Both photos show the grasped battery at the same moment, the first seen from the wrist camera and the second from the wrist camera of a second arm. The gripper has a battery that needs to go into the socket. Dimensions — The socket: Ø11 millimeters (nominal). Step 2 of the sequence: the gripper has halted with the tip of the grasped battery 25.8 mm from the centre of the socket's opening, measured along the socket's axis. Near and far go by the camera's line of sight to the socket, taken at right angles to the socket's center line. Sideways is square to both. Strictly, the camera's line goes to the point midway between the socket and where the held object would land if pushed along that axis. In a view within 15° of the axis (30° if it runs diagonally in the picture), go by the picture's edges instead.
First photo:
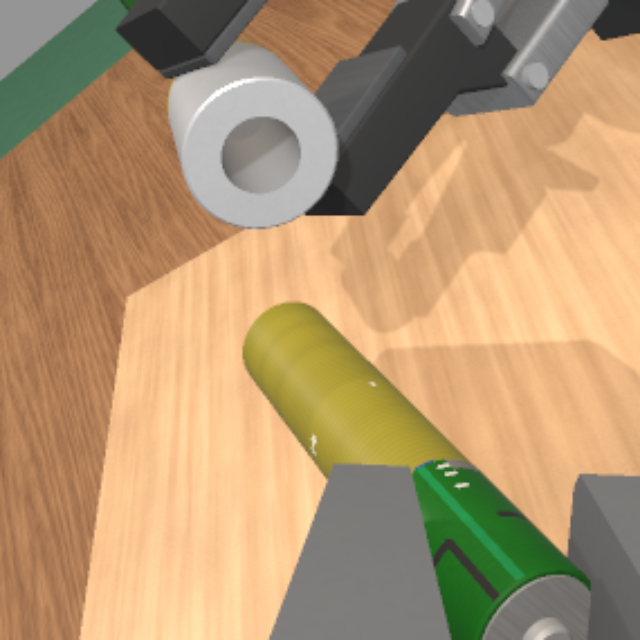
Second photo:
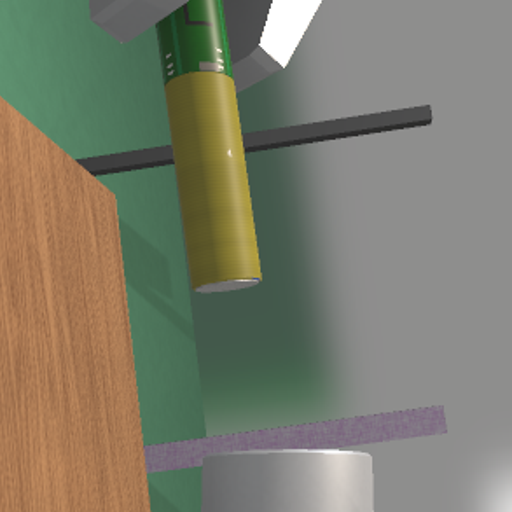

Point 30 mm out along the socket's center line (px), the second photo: (287, 234)
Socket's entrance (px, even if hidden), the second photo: (287, 455)
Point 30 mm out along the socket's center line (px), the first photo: (308, 241)
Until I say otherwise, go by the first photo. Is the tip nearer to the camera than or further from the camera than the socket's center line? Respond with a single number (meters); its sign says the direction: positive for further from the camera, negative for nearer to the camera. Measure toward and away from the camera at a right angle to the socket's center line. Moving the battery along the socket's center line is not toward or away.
0.012
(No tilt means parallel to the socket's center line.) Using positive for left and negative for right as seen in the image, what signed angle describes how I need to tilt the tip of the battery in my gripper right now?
-11.7°
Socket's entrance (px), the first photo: (261, 155)
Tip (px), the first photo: (284, 343)
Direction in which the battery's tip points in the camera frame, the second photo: [0.14, 0.99, -0.04]
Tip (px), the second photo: (227, 286)
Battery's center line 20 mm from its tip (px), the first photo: (370, 442)
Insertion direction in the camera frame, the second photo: [0.01, 0.98, -0.21]
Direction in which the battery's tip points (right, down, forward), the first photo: [-0.33, -0.22, 0.92]
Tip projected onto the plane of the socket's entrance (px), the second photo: (224, 461)
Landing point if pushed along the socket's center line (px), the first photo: (249, 251)
